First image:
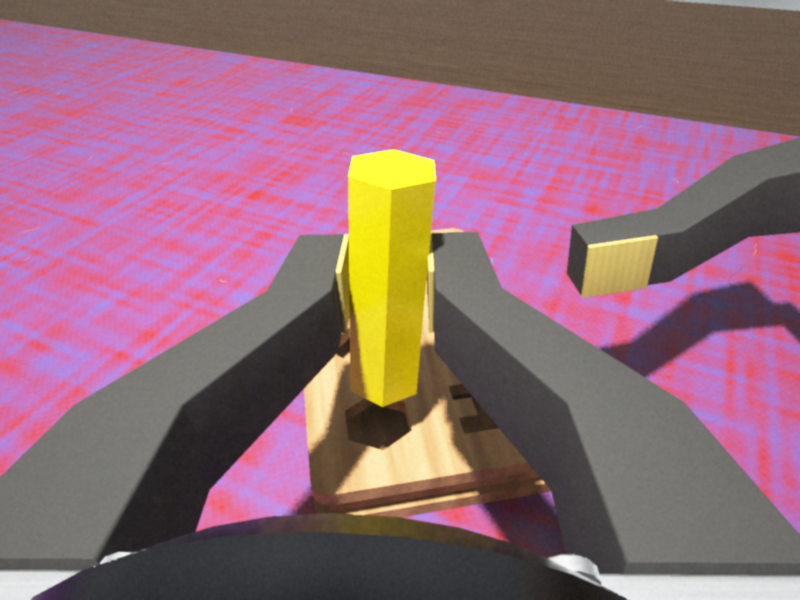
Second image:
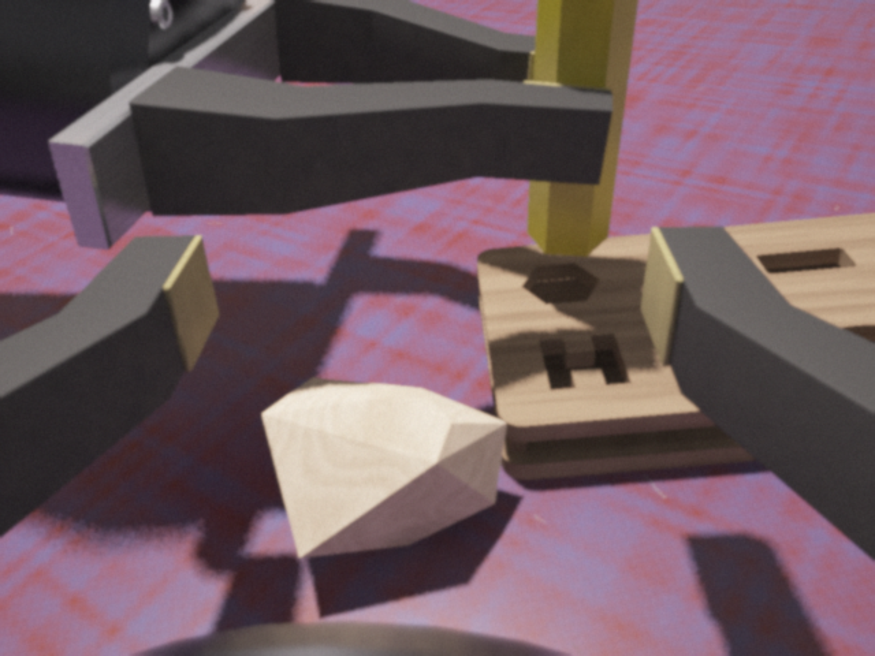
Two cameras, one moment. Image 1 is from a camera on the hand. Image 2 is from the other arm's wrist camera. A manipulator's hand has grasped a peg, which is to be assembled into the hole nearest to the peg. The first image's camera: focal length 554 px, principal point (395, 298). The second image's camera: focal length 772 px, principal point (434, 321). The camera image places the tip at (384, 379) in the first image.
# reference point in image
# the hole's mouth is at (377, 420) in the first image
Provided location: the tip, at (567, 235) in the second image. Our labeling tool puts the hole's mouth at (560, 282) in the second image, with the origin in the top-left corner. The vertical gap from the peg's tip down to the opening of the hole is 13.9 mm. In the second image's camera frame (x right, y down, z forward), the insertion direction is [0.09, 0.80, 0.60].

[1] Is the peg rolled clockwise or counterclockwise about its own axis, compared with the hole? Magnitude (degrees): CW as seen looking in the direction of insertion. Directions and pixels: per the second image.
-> Clockwise, 11.5 degrees
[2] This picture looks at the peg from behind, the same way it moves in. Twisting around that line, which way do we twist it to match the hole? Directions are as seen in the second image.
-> Counterclockwise.
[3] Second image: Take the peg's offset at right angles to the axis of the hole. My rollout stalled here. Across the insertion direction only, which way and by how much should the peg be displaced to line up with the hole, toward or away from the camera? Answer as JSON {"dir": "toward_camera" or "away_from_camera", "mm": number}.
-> {"dir": "away_from_camera", "mm": 2}
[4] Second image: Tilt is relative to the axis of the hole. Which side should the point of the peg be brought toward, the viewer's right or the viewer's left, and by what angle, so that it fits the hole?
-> The viewer's right, 3.2°
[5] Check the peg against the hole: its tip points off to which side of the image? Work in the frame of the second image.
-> Left
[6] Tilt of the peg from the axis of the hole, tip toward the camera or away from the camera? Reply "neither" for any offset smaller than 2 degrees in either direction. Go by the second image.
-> Away
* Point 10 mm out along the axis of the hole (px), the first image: (376, 394)
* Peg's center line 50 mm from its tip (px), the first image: (392, 183)
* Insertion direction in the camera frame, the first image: [0.01, 0.77, 0.64]
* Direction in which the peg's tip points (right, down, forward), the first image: [-0.04, 0.81, 0.59]
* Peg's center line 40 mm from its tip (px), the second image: (582, 54)
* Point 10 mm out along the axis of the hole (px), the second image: (561, 245)
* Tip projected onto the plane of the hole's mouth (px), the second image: (566, 287)
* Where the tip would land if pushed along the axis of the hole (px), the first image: (385, 416)
